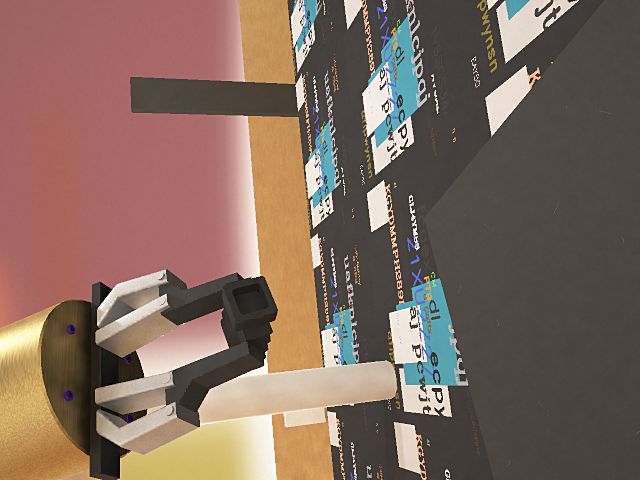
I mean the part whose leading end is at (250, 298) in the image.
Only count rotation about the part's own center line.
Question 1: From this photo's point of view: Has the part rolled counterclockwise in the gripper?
Yes
